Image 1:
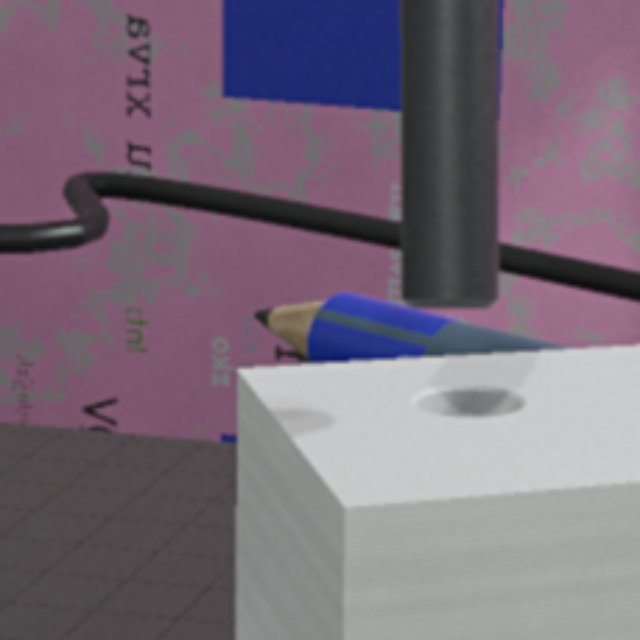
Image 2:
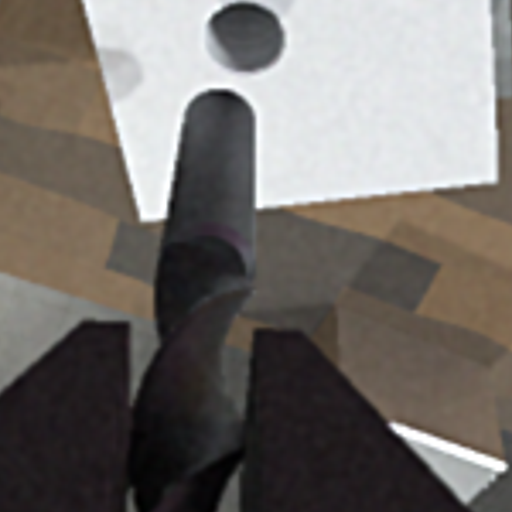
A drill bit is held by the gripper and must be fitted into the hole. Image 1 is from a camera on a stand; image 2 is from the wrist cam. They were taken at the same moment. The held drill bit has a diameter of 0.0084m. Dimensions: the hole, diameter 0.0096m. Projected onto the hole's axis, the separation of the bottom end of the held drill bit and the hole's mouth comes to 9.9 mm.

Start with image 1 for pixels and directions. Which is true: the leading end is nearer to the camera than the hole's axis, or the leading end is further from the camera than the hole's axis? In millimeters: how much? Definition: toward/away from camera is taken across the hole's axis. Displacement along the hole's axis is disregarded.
nearer, 5 mm
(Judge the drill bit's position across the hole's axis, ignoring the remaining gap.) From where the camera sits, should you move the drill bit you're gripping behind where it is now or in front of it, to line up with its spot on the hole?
Behind
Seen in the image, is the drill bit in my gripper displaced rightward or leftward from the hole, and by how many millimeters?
Leftward, 2 mm
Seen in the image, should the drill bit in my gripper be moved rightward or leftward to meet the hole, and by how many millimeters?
Rightward, 2 mm
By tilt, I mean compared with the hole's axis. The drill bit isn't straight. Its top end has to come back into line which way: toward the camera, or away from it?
toward
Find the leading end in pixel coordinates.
[450, 308]
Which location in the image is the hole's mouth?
[468, 401]
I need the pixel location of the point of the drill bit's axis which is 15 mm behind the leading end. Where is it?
[449, 135]
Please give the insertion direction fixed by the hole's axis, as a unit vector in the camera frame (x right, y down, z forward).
[-0.07, 0.97, 0.23]
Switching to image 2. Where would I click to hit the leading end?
[219, 120]
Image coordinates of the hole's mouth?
[243, 39]
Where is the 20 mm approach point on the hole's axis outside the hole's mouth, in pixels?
[240, 133]
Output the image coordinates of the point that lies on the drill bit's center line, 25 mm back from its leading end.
[211, 209]
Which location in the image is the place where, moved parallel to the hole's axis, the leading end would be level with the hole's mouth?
[221, 75]
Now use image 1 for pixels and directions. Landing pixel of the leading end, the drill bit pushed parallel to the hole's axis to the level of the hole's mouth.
[447, 418]
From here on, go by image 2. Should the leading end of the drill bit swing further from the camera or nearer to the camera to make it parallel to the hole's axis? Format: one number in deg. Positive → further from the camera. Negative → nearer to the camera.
-14
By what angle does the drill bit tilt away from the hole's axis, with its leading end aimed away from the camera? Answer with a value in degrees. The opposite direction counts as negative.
14
